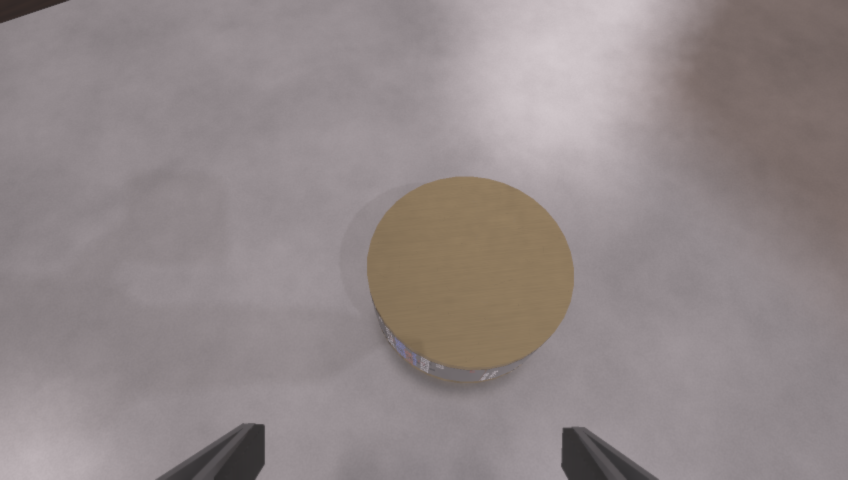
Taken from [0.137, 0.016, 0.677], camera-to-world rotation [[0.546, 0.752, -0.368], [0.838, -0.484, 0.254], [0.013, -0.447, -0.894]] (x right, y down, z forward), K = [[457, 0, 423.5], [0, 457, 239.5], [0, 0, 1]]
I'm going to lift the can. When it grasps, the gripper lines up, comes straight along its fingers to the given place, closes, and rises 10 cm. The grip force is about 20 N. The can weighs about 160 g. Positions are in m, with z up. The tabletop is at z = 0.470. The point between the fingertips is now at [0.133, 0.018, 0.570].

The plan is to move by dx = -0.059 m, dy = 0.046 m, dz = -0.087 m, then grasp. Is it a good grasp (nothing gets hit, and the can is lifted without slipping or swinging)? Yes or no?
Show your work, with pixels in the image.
Open fingertips: [360, 273] and [498, 275]
Their height above the table: 0.013 m
Way in: a finger hits the can at [518, 295].
Answer: No

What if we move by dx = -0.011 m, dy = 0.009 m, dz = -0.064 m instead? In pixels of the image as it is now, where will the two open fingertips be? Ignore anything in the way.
[328, 408] and [507, 410]

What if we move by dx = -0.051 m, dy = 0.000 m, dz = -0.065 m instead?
[260, 329] and [425, 331]
